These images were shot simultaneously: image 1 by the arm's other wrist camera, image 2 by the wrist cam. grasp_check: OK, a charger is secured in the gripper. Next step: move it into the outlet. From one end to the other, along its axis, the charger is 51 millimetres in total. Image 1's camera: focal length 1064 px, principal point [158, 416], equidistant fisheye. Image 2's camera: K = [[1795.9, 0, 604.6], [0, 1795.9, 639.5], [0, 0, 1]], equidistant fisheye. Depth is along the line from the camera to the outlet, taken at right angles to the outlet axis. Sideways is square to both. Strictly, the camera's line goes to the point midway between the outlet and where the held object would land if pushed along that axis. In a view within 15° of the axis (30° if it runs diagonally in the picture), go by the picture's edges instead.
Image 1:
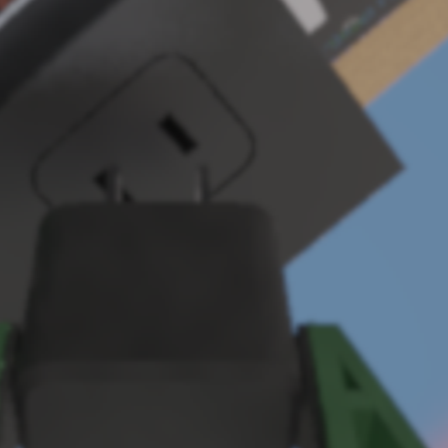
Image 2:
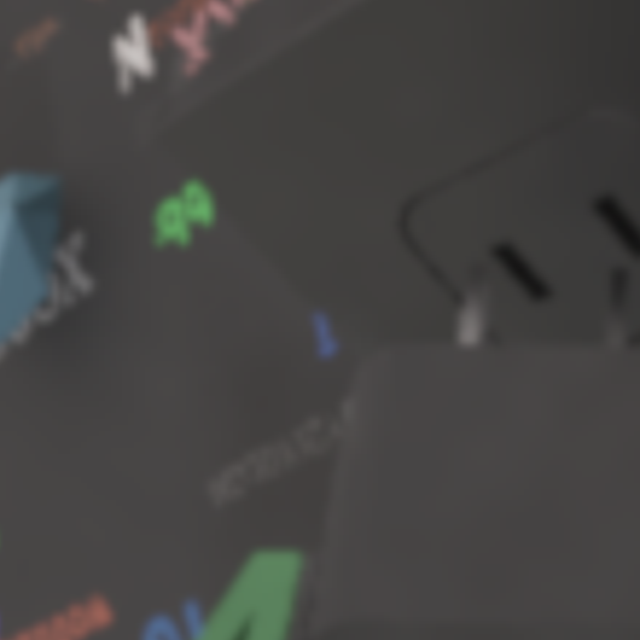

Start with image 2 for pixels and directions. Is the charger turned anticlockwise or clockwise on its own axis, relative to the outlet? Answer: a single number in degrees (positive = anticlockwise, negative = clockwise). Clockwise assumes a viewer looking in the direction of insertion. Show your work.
Across its tip, its midline runs from [471, 289] to [626, 292]
Matched to the outlet, that would run from [489, 327] to [611, 252]
So it's rolled about 38° clockwise
So: -38

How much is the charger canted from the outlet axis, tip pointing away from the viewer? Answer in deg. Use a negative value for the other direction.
10

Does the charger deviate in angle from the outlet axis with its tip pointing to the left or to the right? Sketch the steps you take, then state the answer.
Tip at [549, 290]
30 mm back along its center line: [533, 512]
If it were straight, that would be at [440, 524]
The difference has a component of 78.4 px to the right
At about 12.47 px/mm, that's 78.4 / 12.47 = 6.3 mm
Its rear end leans asin(6.3 / 30) = 12° that way, so its tip points to the left
So: left
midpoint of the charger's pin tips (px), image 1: [158, 181]
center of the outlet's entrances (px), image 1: [145, 162]
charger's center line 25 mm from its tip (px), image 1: [158, 283]
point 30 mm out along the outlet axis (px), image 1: [203, 257]
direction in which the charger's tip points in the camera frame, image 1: [0.00, -0.68, 0.73]
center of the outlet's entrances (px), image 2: [571, 250]
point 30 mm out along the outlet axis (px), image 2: [468, 471]
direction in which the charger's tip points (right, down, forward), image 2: [0.02, -0.73, 0.68]
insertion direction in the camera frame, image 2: [0.27, -0.76, 0.59]
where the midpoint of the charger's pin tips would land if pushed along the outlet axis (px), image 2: [569, 247]
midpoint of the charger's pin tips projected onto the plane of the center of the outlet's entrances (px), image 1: [147, 163]
